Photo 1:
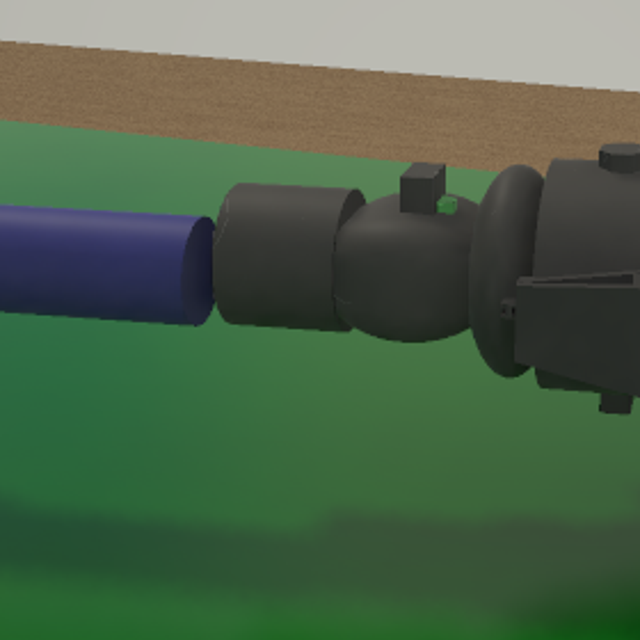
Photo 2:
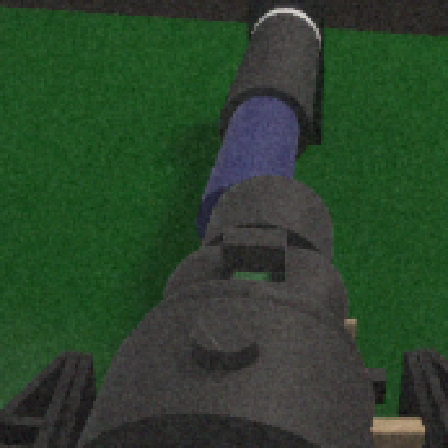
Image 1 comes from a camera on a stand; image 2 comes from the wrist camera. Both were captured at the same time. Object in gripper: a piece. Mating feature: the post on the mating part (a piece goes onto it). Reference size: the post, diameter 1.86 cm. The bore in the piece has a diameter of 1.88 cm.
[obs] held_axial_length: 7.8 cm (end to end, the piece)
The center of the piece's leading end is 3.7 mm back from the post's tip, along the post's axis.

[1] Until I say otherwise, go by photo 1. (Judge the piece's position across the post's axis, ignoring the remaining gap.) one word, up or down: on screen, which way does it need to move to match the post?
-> down
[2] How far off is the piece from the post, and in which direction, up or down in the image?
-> 3 mm up
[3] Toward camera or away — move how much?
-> 6 mm toward the camera.
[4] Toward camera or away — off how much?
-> 6 mm away from the camera.
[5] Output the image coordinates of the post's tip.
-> (201, 271)
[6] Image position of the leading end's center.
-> (236, 253)
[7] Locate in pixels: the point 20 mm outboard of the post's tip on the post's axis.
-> (315, 278)
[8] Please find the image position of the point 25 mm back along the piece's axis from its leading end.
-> (376, 261)
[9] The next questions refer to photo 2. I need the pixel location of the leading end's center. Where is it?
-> (271, 229)
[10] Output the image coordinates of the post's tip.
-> (240, 225)
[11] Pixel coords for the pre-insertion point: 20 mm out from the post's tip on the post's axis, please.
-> (228, 275)
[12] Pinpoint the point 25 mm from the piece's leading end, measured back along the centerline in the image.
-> (259, 297)
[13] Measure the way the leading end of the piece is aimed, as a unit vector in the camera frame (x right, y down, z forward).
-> [0.11, -0.25, 0.96]
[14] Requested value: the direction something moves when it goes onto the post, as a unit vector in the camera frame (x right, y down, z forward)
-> [0.11, -0.25, 0.96]
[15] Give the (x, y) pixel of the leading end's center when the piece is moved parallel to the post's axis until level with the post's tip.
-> (272, 221)
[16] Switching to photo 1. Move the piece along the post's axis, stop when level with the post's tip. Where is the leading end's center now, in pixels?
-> (215, 251)
